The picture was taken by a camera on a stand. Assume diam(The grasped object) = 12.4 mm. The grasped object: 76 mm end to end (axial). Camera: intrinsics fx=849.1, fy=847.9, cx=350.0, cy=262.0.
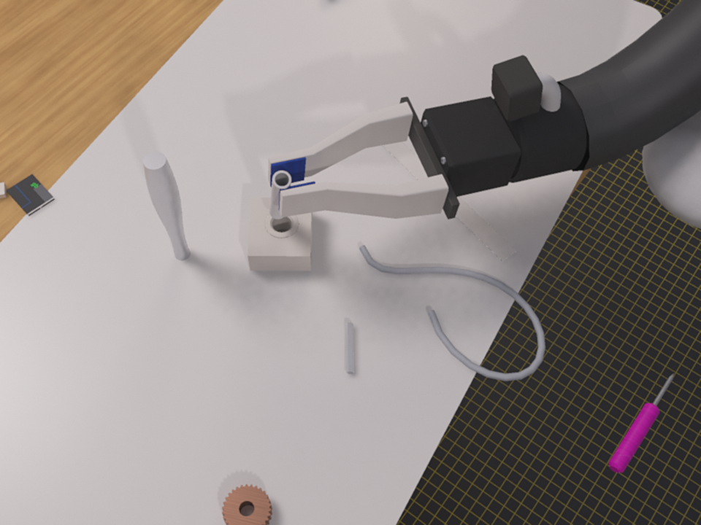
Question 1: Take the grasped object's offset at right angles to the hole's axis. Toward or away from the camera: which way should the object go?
Toward the camera
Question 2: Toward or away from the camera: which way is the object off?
Away from the camera
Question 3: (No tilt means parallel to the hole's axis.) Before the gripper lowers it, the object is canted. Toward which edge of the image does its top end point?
Right
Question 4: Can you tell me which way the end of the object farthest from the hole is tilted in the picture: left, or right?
Right
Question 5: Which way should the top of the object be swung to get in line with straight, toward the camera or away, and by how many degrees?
Away from the camera, 19°
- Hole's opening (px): (281, 223)
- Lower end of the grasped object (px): (277, 211)
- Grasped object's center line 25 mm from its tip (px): (279, 201)
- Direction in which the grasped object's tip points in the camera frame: [-0.12, 0.21, 0.97]
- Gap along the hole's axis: 12.7 mm
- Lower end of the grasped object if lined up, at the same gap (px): (280, 213)
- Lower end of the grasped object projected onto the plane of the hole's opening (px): (278, 220)
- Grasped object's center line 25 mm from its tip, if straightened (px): (275, 191)
